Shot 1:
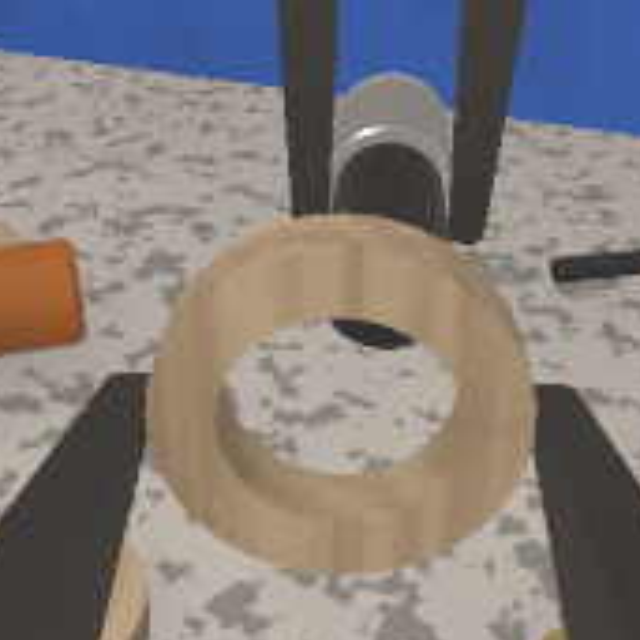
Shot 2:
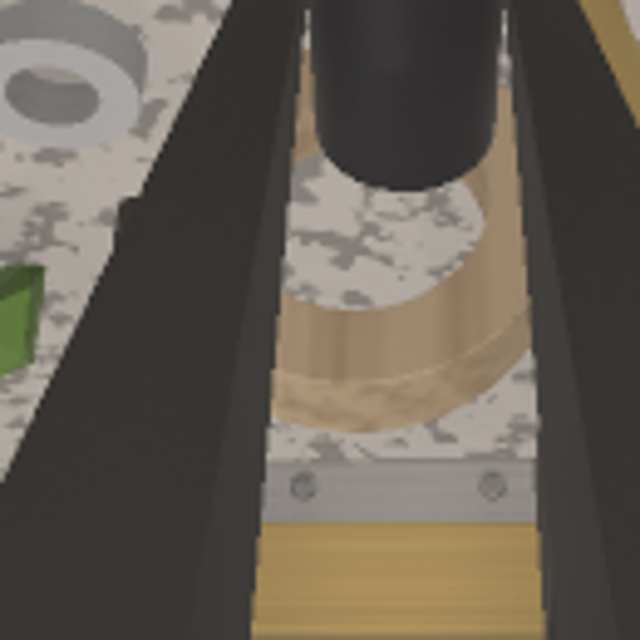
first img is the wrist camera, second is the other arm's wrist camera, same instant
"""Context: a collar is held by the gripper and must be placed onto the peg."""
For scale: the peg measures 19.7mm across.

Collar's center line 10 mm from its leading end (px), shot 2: (363, 241)
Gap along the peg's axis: 17 mm
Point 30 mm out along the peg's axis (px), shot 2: (404, 290)
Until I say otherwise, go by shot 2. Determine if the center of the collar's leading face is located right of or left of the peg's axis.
Left
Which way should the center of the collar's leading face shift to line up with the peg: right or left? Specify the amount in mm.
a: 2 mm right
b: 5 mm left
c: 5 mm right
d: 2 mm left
c
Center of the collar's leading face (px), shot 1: (341, 380)
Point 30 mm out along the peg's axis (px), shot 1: (382, 409)
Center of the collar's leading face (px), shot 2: (359, 193)
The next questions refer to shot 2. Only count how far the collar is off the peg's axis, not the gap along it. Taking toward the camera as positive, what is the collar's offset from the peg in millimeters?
-4 mm
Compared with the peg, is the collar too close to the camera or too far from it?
Too far
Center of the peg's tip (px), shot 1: (385, 297)
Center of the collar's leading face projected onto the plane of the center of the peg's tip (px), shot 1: (347, 321)
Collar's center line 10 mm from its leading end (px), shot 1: (339, 424)
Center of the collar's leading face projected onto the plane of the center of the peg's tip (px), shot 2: (356, 99)
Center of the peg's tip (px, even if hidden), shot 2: (405, 130)
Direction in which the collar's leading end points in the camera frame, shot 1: [0.03, -0.48, 0.88]
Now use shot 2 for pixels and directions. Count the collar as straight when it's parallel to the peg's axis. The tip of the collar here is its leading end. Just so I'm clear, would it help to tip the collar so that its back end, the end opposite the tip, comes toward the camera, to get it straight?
Yes
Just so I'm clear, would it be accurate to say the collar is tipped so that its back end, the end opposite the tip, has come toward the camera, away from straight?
No
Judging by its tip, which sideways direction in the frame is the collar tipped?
Left
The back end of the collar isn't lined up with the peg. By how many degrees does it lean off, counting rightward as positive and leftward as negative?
+2°
